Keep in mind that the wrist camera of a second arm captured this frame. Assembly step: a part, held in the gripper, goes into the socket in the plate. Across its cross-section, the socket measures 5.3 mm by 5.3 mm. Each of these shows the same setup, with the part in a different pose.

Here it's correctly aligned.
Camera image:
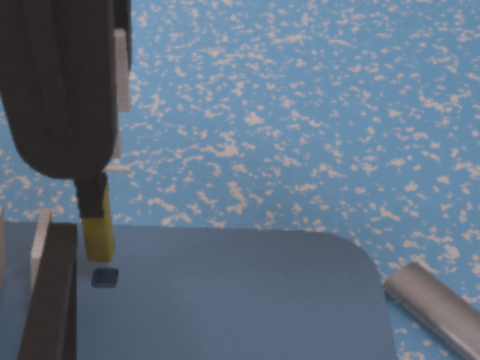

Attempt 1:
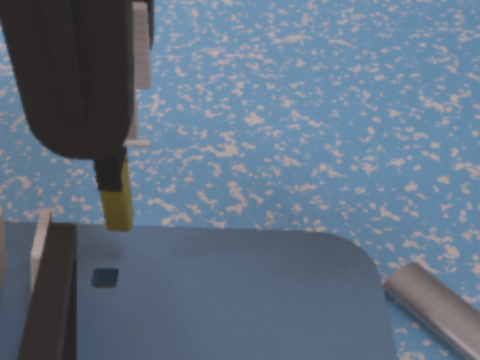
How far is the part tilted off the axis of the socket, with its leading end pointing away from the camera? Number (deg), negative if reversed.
6
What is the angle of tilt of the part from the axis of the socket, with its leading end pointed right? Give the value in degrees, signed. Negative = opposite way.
2
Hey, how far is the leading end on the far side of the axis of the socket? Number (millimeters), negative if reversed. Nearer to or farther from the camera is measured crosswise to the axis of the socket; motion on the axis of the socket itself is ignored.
2.5
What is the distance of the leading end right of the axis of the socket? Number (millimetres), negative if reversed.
4.5
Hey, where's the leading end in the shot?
(120,221)
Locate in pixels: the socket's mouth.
(104,277)
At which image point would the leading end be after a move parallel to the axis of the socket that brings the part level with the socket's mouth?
(125,265)

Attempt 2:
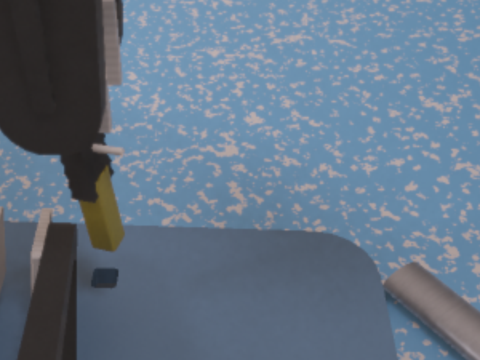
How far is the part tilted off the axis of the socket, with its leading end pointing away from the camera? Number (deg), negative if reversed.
-2
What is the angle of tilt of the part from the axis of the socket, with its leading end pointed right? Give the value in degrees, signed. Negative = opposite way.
6
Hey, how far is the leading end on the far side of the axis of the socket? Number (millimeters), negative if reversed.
-6.3
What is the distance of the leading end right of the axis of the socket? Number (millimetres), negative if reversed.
1.7
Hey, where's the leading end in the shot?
(108,240)
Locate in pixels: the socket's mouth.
(104,277)
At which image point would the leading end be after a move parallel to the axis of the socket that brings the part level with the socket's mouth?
(116,300)

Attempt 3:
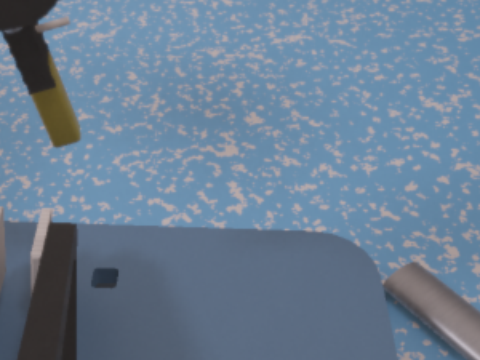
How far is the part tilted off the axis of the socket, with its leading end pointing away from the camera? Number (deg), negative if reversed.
3
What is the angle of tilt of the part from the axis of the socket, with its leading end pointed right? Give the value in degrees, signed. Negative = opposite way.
11
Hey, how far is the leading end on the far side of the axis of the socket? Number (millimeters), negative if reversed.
1.0
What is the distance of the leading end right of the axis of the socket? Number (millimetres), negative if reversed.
-3.2
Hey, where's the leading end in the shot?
(66,135)
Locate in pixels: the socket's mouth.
(104,277)
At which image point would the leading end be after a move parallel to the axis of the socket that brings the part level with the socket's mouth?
(89,276)

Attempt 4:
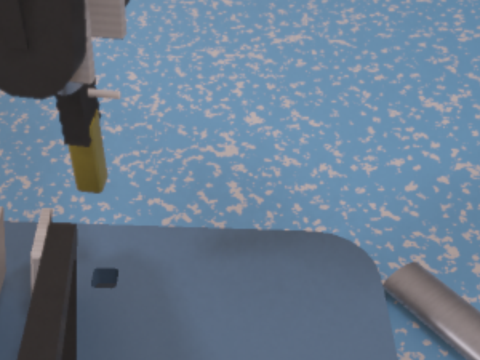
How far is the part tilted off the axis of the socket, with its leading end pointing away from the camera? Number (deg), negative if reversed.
5
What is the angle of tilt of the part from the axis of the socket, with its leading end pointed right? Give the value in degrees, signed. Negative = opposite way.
2
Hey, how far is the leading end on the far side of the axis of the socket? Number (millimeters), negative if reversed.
1.2
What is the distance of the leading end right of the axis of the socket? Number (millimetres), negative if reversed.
0.1
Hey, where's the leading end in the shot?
(92,182)
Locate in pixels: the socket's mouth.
(104,277)
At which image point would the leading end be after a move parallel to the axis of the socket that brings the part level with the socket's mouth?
(104,273)

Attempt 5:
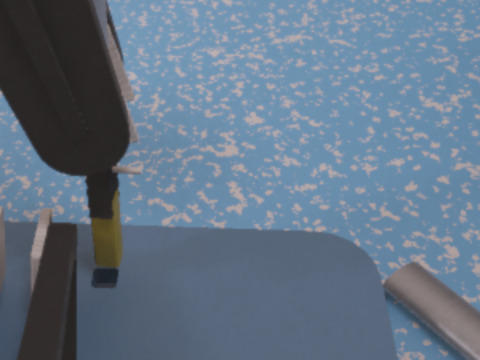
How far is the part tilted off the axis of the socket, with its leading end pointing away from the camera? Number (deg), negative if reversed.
-5
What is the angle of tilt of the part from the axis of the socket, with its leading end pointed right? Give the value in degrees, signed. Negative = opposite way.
-2
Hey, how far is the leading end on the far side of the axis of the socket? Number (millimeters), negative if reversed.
0.8
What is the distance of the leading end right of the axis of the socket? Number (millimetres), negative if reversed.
1.4
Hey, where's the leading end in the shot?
(109,258)
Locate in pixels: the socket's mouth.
(104,277)
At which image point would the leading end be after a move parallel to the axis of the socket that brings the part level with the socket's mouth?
(111,273)

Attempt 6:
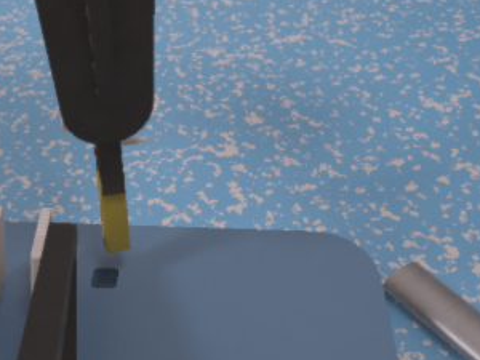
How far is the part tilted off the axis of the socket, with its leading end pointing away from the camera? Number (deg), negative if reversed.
-14
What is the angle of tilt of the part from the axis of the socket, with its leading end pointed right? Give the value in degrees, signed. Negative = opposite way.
-1
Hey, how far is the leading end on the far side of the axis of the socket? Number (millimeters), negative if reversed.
1.6
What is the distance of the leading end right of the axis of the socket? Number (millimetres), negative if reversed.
3.3
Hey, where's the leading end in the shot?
(117,245)
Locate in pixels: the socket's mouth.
(104,277)
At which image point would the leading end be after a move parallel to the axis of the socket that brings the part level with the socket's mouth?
(119,269)

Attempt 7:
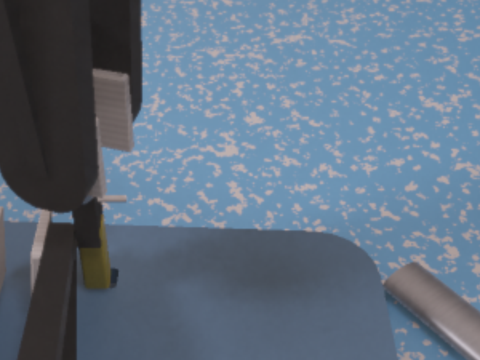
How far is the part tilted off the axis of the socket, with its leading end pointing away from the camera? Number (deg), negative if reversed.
0
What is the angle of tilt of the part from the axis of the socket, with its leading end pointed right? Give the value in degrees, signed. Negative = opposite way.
0
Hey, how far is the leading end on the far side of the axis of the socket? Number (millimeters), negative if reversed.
-1.1
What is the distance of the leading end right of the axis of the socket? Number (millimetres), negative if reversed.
-1.4
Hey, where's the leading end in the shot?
(98,279)
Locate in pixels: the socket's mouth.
(104,277)
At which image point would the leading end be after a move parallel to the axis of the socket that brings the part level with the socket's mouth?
(98,283)
